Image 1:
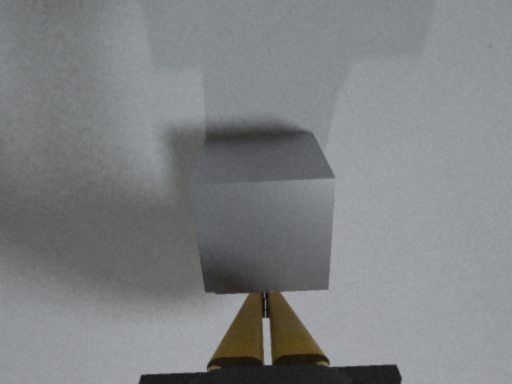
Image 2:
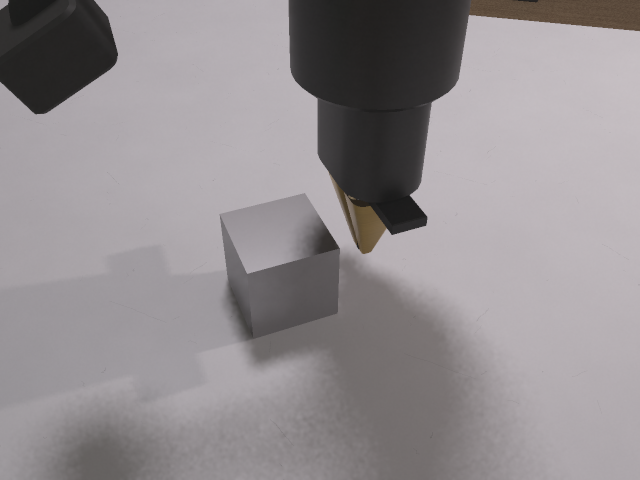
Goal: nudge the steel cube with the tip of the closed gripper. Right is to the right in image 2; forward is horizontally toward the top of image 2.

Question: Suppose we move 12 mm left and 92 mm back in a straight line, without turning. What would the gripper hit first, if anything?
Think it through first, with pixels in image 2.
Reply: Path of the gripper's tip: [362, 246] to [344, 391]
Height above the table: 20 mm to 20 mm
After 28 mm, a finger hits the steel cube at [337, 245].
Answer: The steel cube
